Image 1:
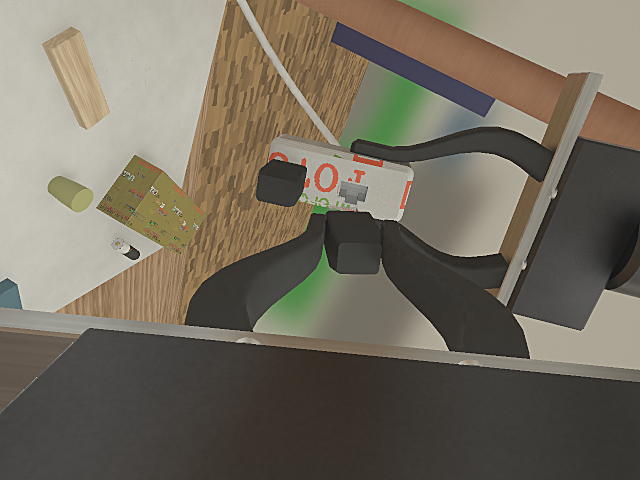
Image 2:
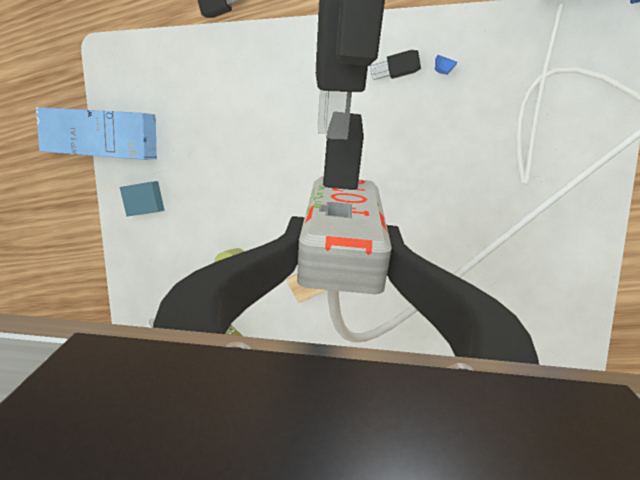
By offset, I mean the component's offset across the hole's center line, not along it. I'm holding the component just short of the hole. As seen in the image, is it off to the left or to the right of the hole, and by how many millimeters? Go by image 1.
To the left, 2.9 mm
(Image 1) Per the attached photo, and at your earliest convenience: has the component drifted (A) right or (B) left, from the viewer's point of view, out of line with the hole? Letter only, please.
B
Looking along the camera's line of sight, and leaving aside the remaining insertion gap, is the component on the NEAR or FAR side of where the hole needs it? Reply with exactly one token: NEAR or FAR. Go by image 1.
FAR
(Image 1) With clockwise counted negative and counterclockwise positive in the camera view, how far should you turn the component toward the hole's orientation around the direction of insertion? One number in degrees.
-7°
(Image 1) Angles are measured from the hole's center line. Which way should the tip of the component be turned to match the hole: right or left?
Right
